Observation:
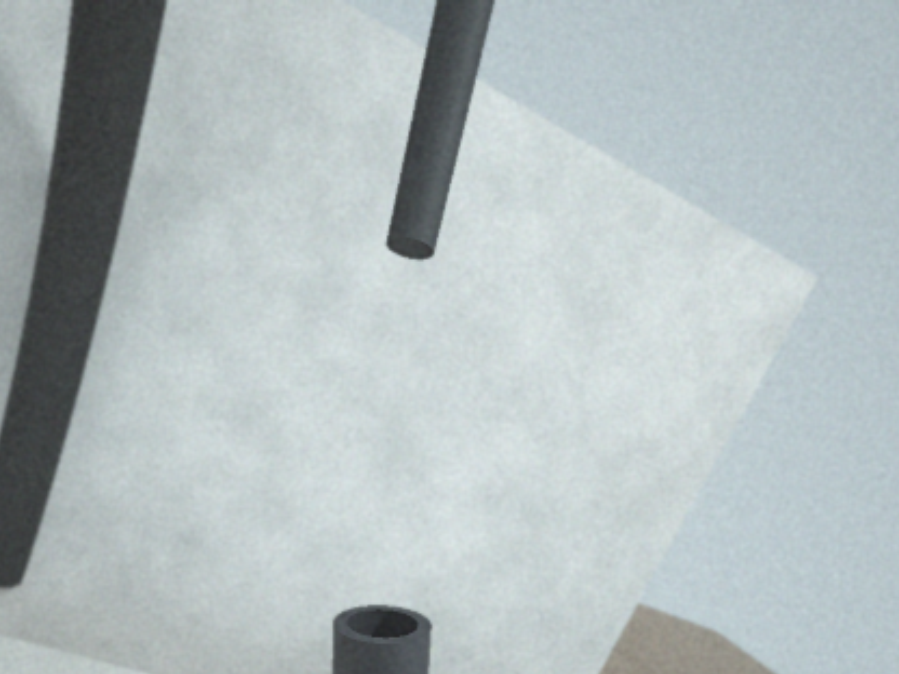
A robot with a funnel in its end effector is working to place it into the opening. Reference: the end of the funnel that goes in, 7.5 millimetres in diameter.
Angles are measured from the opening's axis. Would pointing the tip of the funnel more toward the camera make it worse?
Yes
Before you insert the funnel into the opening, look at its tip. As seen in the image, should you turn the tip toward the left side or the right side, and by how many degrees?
The right side, 10 degrees
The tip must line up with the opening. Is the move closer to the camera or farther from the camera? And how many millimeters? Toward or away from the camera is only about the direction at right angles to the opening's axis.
0.8 mm farther
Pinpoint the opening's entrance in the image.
(382,623)
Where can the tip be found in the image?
(409,248)
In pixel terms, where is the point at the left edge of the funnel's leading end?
(385,243)
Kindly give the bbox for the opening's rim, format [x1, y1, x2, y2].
[346, 609, 418, 637]
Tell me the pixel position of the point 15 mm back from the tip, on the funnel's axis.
(436,128)
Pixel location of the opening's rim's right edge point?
(418,624)
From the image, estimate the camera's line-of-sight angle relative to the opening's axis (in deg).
67
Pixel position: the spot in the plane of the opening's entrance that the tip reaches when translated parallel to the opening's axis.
(392,625)
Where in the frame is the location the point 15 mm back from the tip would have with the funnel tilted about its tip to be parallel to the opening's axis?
(416,109)
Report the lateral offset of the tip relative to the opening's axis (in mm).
1.6
